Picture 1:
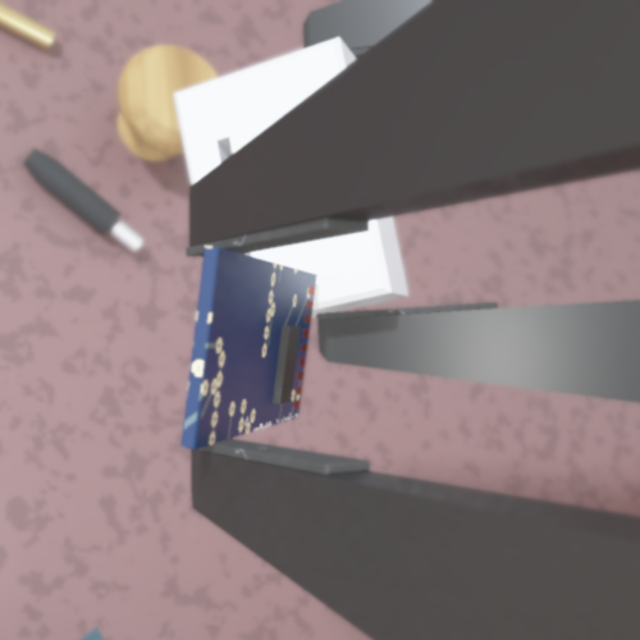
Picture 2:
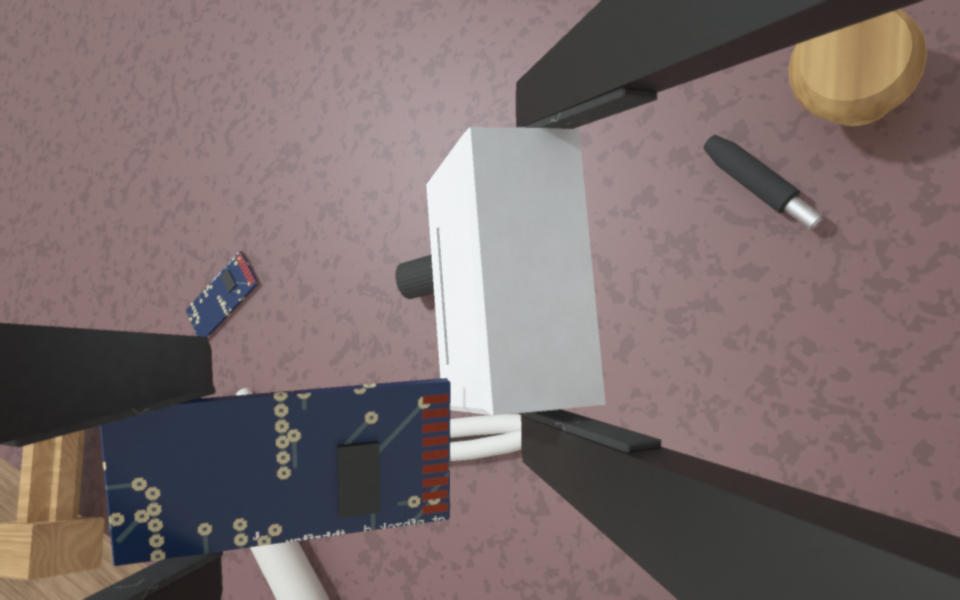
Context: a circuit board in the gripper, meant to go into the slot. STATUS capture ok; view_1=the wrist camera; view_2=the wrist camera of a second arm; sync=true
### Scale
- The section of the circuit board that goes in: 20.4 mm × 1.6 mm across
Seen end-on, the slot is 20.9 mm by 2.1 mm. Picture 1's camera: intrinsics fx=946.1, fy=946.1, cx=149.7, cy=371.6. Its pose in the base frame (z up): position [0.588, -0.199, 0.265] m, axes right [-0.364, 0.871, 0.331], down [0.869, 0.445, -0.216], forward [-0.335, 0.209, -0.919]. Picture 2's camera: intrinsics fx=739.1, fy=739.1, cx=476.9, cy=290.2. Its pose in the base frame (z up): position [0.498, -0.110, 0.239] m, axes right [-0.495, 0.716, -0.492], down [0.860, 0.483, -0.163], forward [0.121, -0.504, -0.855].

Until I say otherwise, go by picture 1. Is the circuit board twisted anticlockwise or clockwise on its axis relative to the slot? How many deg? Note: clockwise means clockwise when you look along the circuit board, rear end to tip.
clockwise, 19 degrees
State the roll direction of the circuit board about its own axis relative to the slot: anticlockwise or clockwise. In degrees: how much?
clockwise, 19 degrees
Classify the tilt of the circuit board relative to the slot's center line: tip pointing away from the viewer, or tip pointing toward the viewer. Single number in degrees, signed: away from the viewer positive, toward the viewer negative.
1
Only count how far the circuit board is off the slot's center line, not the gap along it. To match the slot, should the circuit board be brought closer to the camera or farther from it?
Farther
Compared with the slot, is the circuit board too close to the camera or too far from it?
Too close
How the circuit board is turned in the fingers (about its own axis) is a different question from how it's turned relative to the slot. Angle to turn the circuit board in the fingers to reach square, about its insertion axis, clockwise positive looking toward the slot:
-8°
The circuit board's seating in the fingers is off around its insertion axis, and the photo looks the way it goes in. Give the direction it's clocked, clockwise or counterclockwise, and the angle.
clockwise, 8°
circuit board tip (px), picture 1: [302, 345]
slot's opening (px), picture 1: [236, 206]
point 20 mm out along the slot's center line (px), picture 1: [185, 187]
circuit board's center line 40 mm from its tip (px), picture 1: [209, 348]
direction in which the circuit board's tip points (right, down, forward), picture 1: [0.39, -0.03, 0.92]
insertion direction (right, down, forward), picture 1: [0.41, -0.03, 0.91]
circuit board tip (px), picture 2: [449, 449]
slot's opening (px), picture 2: [442, 295]
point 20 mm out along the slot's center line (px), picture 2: [306, 302]
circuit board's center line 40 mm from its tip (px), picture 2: [134, 484]
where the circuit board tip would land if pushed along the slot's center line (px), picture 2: [464, 447]
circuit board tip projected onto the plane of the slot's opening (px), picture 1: [306, 345]
